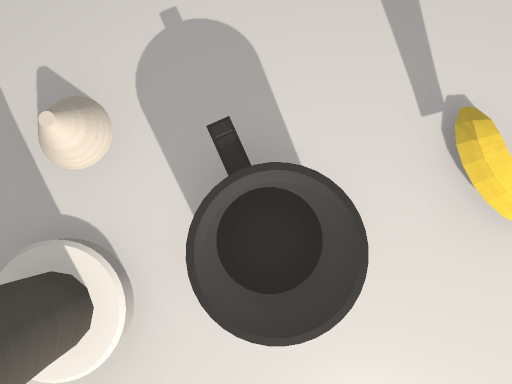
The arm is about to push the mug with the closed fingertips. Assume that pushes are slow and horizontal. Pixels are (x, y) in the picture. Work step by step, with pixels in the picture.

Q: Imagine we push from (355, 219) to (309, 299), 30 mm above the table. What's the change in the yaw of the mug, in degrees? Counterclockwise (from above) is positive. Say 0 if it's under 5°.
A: Center of mass: (267, 234)
Looking along the push, its line passes 43 mm left of the center of mass.
Pushing on the left turns it clockwise.
Answer: -44
